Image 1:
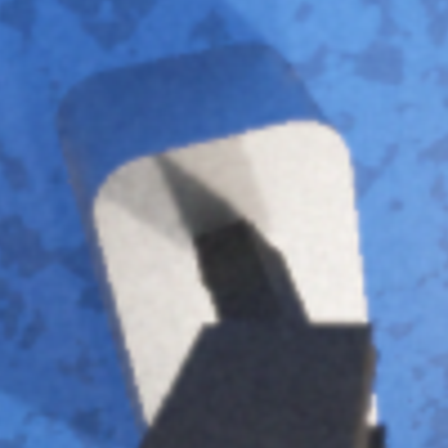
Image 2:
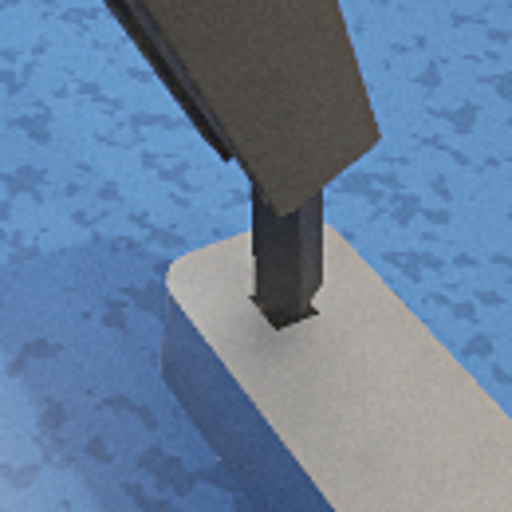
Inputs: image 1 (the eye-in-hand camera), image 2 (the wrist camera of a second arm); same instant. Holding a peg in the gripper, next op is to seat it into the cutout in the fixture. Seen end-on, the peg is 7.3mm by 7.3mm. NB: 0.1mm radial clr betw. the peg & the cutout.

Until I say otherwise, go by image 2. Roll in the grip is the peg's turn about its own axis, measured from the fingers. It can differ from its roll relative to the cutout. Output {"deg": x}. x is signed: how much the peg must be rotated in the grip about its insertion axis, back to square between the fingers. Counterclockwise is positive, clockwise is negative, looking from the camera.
{"deg": -31}
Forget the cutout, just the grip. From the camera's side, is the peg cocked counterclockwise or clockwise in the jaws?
counterclockwise
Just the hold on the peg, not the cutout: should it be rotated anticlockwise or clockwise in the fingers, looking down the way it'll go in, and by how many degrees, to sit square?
Clockwise, 31°
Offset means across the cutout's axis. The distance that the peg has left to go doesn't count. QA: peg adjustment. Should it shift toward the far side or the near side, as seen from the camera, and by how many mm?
Near side, 1.2 mm
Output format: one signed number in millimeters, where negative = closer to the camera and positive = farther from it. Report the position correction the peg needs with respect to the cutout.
-1.2
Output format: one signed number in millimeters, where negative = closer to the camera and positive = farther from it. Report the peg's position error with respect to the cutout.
1.2
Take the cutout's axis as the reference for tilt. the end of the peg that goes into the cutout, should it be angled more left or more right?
left
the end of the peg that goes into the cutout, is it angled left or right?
right
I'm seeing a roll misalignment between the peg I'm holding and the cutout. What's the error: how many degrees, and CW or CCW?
31° CCW
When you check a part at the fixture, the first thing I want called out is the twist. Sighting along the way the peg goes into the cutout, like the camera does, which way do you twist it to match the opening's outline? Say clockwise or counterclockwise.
clockwise
